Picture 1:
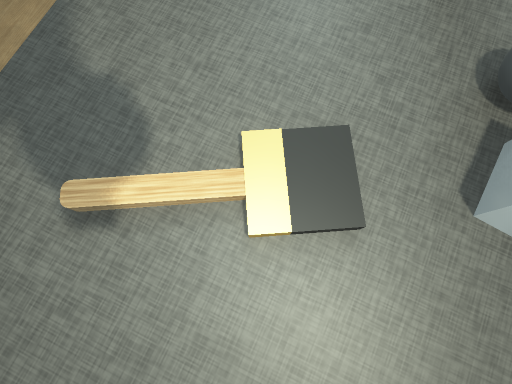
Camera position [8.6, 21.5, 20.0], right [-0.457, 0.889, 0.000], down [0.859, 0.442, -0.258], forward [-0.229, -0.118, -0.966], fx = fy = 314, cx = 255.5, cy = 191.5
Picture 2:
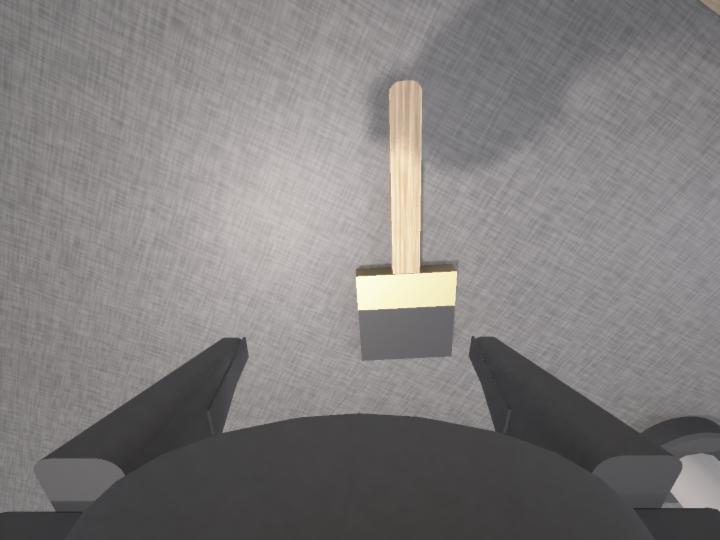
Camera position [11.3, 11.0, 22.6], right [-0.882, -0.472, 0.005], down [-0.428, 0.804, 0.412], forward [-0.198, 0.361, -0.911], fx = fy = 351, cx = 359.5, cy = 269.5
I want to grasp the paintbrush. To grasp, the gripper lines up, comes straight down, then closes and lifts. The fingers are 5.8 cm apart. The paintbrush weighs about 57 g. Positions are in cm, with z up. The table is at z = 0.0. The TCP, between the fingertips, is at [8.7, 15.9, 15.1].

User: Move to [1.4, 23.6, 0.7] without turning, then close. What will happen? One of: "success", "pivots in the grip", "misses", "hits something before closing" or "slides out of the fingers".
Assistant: hits something before closing

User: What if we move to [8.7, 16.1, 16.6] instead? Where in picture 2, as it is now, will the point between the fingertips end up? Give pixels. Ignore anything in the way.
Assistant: [354, 396]

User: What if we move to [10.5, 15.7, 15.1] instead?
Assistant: [297, 311]

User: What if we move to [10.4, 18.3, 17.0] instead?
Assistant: [240, 447]

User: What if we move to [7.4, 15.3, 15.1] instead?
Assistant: [412, 348]
